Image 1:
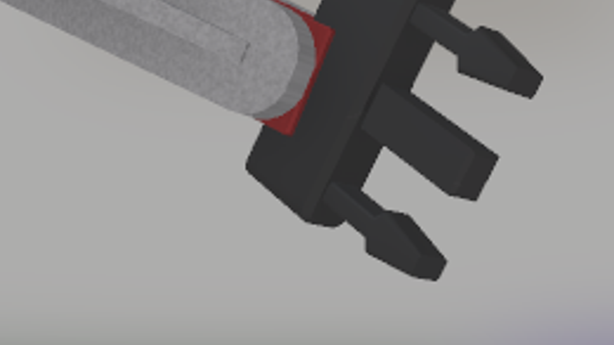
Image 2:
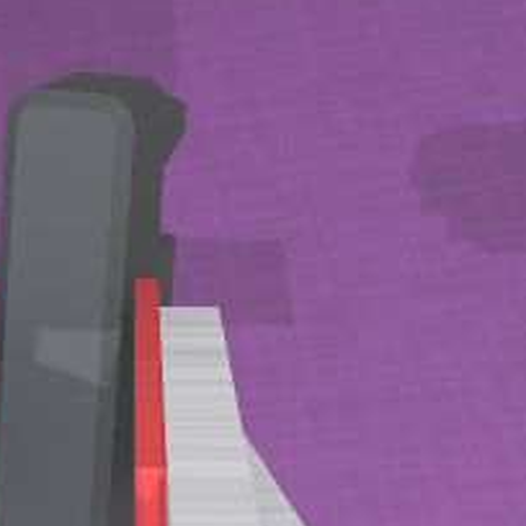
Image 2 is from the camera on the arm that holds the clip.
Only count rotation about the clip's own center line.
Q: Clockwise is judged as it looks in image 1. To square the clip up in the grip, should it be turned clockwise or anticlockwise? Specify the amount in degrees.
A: Clockwise, 3.9°
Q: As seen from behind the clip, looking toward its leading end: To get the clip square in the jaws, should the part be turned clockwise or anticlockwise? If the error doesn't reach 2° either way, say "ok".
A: Anticlockwise
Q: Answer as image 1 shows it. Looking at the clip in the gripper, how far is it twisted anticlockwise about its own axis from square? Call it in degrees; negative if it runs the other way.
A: 3.9
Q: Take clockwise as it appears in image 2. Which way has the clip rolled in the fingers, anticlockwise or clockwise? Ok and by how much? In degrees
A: Clockwise, 3.9°
